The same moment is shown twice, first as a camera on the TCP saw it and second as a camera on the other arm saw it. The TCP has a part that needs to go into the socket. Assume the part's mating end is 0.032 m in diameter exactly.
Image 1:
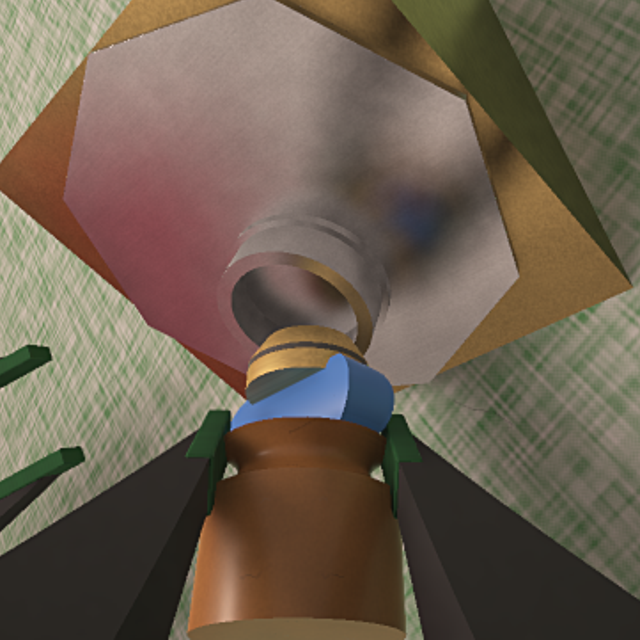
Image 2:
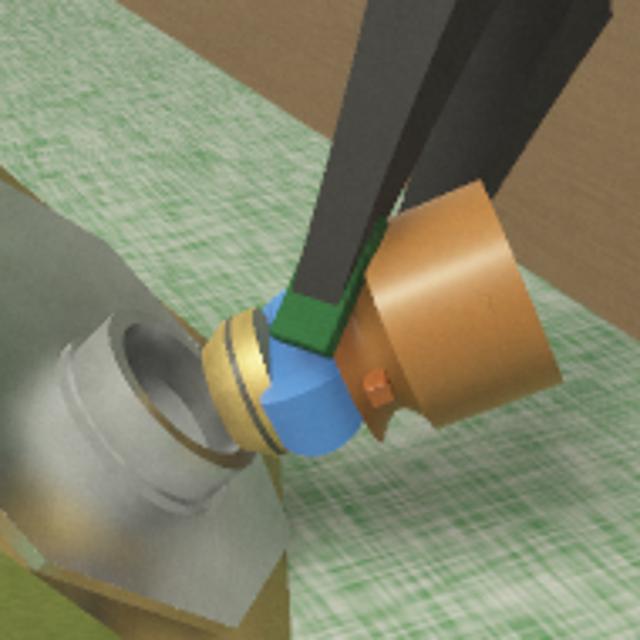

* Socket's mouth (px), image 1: (293, 317)
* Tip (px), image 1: (309, 348)
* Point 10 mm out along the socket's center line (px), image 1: (281, 343)
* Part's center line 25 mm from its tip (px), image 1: (306, 439)
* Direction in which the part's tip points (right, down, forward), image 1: [0.00, -0.77, 0.64]
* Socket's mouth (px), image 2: (184, 386)
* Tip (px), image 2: (226, 397)
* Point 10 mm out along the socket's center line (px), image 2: (216, 358)
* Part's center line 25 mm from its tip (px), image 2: (332, 355)
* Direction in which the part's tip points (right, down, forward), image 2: [-0.88, 0.37, 0.29]
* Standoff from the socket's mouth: 4.4 mm
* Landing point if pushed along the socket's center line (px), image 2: (212, 409)
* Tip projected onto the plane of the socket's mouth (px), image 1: (314, 337)
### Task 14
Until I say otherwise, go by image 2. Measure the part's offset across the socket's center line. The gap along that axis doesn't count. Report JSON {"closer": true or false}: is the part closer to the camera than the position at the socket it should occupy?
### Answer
{"closer": false}
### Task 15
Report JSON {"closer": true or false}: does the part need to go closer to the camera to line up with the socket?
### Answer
{"closer": true}
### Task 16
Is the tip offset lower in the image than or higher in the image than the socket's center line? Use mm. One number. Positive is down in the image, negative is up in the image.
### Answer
7.9
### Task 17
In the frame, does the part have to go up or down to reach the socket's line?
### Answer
It has to go up in the frame.
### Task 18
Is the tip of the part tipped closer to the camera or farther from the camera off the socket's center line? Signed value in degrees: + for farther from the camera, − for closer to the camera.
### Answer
-8
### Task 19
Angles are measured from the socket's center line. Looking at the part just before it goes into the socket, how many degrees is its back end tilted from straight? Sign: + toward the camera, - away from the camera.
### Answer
-8°
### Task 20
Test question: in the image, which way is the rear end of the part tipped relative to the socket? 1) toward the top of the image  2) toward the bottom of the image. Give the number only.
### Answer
2
